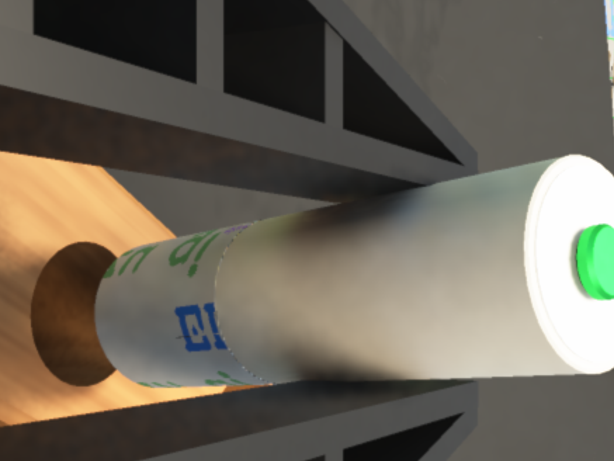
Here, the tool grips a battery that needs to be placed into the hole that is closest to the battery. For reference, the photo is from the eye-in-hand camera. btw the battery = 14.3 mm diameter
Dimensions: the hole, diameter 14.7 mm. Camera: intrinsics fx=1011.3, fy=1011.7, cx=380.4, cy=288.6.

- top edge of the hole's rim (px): (88, 241)
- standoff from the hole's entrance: 8.0 mm
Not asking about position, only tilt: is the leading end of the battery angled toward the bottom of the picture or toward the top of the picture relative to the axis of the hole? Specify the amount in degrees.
4.5 deg down
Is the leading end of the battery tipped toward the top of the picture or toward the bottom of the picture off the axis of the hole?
down
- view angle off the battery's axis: 34.0 deg
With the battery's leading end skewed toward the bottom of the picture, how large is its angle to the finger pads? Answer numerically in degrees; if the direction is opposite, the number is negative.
5.0
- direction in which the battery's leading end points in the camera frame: [-0.72, 0.09, 0.69]
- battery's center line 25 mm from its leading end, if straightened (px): (379, 319)
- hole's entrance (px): (86, 314)
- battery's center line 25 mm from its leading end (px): (330, 295)
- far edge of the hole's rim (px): (136, 314)
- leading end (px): (157, 315)
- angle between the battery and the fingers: 72.7 deg
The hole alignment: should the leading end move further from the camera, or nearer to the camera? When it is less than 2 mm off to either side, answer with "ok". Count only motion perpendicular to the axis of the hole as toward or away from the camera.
ok
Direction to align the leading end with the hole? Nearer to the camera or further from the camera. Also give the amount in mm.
1.4 mm nearer
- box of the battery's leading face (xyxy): [92, 244, 215, 388]
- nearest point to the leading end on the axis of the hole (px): (147, 314)
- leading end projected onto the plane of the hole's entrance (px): (96, 315)
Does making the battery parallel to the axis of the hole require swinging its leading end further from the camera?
no
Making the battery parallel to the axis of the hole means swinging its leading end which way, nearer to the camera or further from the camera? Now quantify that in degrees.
15.8 deg nearer
